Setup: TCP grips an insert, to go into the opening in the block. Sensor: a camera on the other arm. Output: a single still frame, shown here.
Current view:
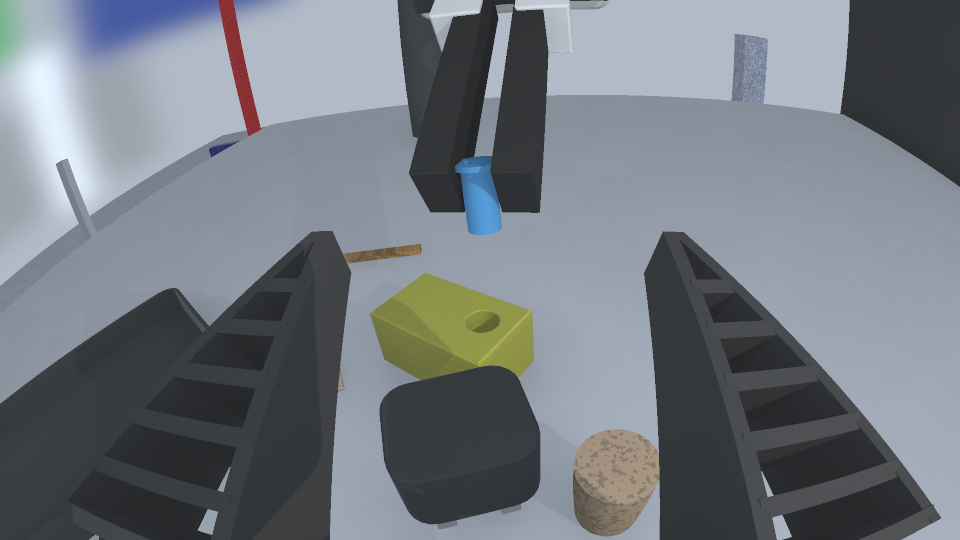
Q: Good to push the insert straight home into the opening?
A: No. Tilt the insert's back end 7 degrees closer to the camera, pivoting on its lower end. Move the insert 5 mm left and 2 mm closer to the camera. Then slide it straight in.
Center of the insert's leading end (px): (484, 228)
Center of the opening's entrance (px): (482, 320)
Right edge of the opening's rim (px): (499, 318)
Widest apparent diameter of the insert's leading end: 34 px
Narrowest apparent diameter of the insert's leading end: 12 px
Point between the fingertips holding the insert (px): (476, 194)
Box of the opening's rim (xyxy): [465, 310, 499, 332]
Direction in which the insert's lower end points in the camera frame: [0.11, 0.89, 0.44]
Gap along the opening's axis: 40 mm
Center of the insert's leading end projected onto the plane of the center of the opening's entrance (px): (494, 315)
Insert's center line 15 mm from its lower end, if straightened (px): (480, 189)
